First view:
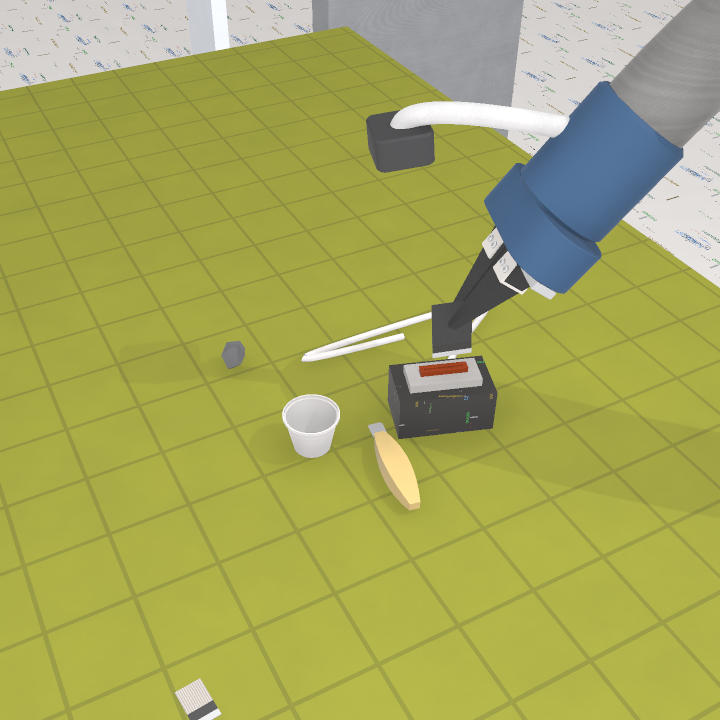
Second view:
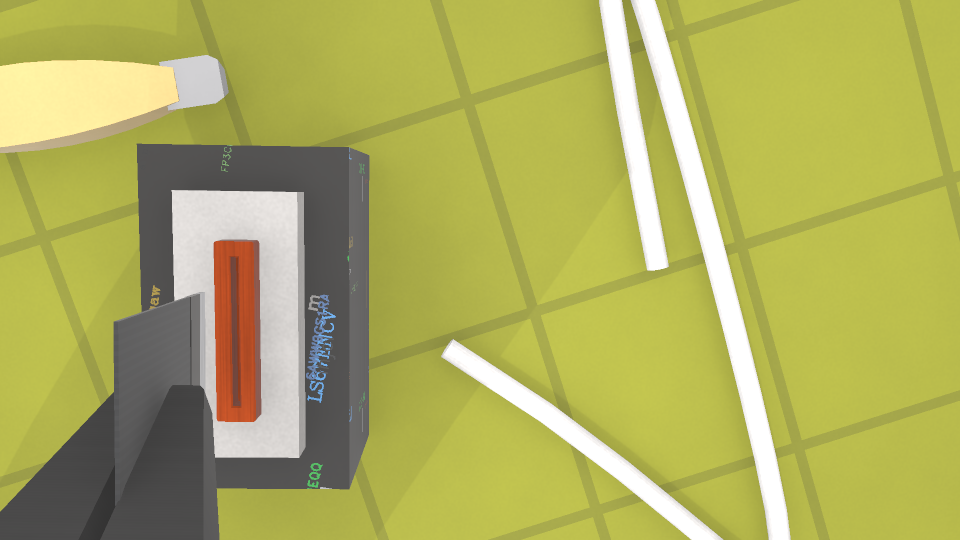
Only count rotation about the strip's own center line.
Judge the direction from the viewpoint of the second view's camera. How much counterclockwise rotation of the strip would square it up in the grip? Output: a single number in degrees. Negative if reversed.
0
